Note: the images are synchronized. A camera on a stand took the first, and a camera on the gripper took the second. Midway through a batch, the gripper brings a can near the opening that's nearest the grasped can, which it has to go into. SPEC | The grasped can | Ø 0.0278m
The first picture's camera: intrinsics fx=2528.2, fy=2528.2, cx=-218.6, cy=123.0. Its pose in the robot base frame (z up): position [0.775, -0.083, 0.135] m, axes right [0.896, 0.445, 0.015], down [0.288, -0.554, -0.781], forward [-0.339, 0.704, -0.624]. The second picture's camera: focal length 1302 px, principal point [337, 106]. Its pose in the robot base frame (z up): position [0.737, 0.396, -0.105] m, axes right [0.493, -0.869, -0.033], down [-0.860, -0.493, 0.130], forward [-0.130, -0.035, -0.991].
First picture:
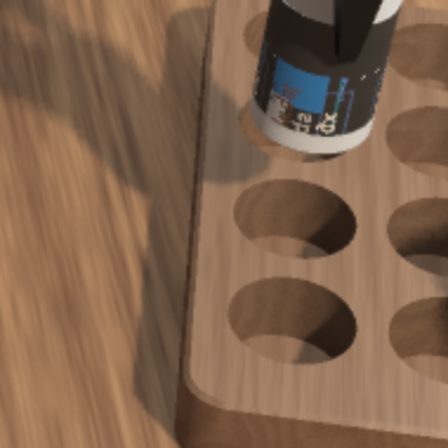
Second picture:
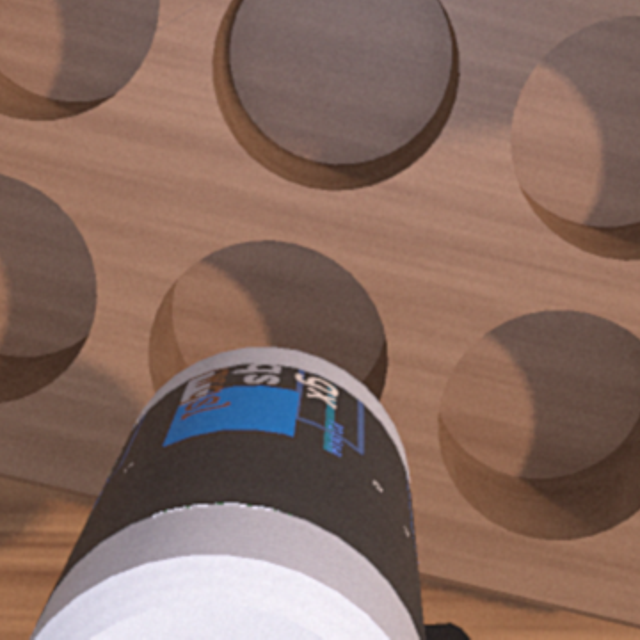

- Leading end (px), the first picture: [309, 121]
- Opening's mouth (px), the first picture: [294, 218]
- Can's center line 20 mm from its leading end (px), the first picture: [324, 52]
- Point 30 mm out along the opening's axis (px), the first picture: [313, 119]
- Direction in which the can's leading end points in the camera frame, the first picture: [-0.04, 0.77, 0.64]
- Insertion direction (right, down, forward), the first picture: [-0.01, 0.78, 0.62]
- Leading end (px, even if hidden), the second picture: [265, 480]
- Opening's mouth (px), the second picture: [267, 357]
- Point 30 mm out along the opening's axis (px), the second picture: [241, 455]
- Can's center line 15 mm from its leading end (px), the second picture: [253, 549]
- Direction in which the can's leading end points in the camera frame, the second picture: [0.02, -0.11, 0.99]
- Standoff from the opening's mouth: 32 mm
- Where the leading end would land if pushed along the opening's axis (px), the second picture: [288, 372]
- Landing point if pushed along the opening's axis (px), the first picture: [289, 225]
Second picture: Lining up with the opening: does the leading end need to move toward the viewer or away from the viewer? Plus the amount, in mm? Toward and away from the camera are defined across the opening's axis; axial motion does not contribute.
1 mm toward
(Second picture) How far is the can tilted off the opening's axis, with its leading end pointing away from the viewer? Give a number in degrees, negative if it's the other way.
+1
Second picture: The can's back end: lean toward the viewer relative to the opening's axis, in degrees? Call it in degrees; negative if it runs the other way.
+1
